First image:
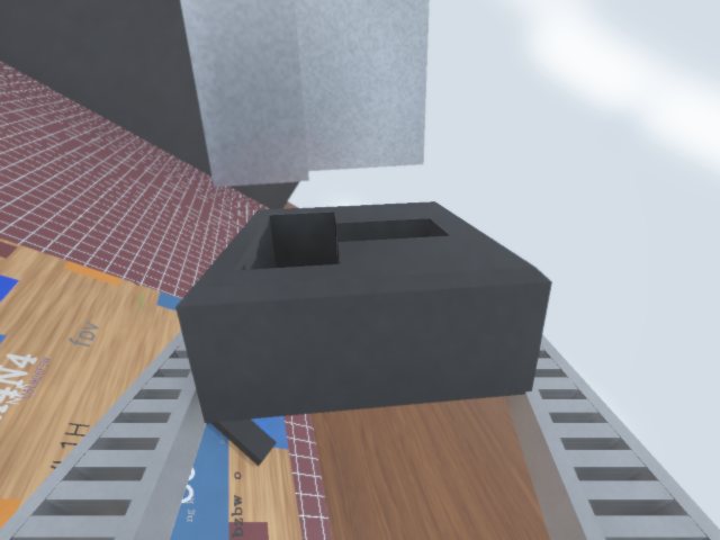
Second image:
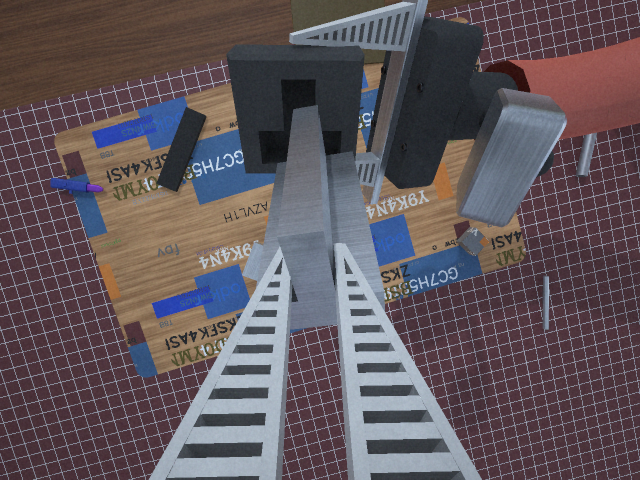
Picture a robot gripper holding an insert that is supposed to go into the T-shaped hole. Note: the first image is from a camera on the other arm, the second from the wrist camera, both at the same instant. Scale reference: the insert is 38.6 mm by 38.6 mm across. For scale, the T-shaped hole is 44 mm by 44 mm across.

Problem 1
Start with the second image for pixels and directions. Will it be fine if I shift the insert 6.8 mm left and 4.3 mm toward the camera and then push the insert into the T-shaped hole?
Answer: No. Turn the insert 10° clockwise, as seen from its back end. Then make that move, and guide it straight in.
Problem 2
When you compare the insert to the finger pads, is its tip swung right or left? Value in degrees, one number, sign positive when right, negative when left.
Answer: 0
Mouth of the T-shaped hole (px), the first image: (349, 231)
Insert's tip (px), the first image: (325, 167)
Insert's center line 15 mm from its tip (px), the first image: (319, 85)
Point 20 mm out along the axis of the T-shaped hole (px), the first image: (345, 142)
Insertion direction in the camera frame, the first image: [0.03, 0.93, 0.37]
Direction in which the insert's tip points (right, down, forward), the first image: [0.03, 0.93, 0.37]
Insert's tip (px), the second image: (312, 146)
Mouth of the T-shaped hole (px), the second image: (299, 125)
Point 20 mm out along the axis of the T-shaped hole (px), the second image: (298, 141)
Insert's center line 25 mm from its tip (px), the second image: (312, 171)
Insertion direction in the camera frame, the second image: [-0.02, -0.65, 0.76]
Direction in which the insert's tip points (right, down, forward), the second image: [-0.02, -0.65, 0.76]
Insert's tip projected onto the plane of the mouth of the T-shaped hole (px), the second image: (312, 134)
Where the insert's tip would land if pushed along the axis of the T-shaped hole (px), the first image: (329, 240)
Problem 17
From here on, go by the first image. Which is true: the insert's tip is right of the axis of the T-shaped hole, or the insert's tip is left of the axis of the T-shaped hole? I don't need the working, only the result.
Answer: Left
